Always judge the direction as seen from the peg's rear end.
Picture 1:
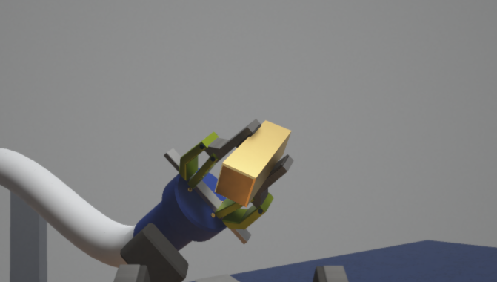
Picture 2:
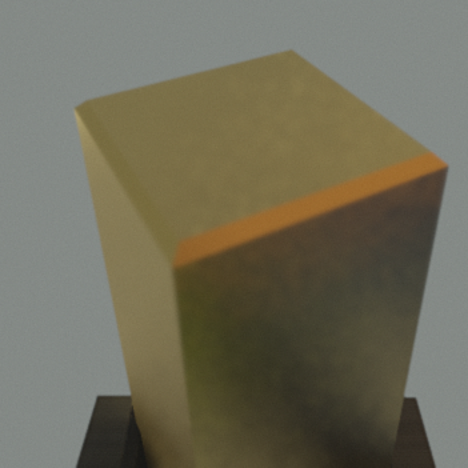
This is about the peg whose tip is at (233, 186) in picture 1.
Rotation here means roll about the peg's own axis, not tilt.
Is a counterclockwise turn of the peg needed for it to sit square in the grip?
yes
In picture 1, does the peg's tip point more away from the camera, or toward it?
toward
